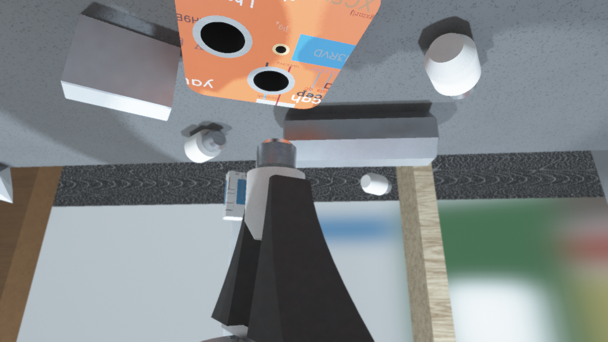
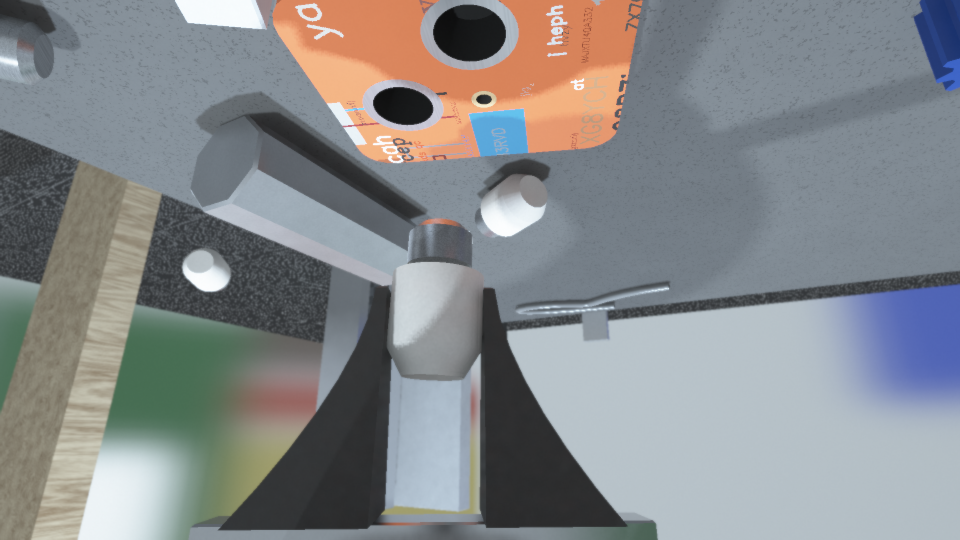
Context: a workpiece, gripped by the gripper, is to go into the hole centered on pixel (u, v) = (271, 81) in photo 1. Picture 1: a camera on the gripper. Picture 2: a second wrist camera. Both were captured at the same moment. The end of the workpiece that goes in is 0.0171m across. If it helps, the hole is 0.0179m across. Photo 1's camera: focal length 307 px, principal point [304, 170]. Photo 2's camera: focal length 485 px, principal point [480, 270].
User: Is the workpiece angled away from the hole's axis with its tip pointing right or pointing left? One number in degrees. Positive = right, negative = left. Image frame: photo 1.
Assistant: 0
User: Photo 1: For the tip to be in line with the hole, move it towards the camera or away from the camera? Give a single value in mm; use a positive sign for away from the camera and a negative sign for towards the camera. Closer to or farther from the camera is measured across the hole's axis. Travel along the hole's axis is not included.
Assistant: 12
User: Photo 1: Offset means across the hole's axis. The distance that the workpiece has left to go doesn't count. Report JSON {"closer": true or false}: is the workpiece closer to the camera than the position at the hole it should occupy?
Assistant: {"closer": true}
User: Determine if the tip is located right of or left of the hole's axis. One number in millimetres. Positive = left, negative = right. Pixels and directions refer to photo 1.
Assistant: -4
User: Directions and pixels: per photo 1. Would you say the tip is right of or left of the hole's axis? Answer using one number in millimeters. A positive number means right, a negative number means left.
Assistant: 4
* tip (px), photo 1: [277, 143]
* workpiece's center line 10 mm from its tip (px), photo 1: [276, 166]
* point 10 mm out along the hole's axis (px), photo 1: [270, 98]
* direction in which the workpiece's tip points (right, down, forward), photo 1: [0.00, -0.96, 0.29]
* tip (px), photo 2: [441, 227]
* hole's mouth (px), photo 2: [403, 107]
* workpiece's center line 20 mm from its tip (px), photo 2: [437, 298]
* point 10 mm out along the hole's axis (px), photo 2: [401, 135]
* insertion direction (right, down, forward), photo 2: [0.01, -0.95, 0.32]
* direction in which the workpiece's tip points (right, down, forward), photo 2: [0.03, -0.95, 0.31]
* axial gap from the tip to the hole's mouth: 39 mm
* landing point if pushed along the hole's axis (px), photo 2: [446, 106]
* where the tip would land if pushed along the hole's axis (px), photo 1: [279, 66]
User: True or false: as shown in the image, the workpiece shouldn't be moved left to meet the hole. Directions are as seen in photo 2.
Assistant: False
